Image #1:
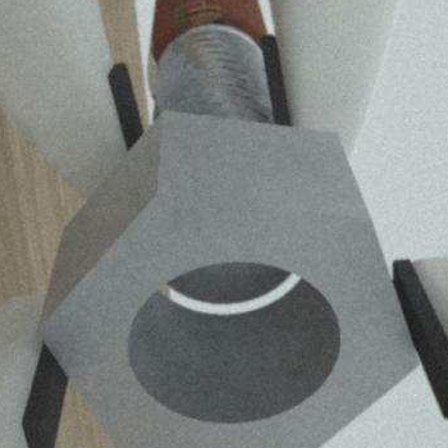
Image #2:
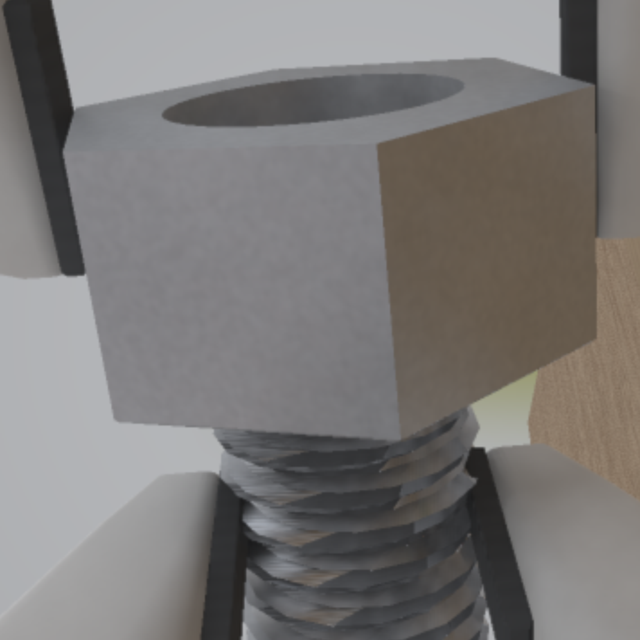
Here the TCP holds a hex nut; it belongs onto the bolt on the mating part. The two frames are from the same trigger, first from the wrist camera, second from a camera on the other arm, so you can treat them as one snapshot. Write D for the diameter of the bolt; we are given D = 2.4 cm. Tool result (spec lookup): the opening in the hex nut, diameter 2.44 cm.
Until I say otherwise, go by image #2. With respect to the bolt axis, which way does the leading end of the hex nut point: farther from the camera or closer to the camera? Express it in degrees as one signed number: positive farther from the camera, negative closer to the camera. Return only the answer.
0
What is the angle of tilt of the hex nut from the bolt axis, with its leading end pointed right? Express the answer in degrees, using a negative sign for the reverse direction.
0
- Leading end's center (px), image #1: [226, 245]
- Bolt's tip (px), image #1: [226, 242]
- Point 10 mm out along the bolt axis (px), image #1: [230, 287]
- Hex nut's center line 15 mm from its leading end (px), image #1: [232, 317]
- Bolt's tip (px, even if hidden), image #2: [337, 340]
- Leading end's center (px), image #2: [337, 333]
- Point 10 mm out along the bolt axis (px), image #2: [326, 230]
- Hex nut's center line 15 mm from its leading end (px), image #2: [320, 163]
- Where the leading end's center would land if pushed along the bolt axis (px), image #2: [338, 340]
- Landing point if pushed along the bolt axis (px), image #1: [226, 242]
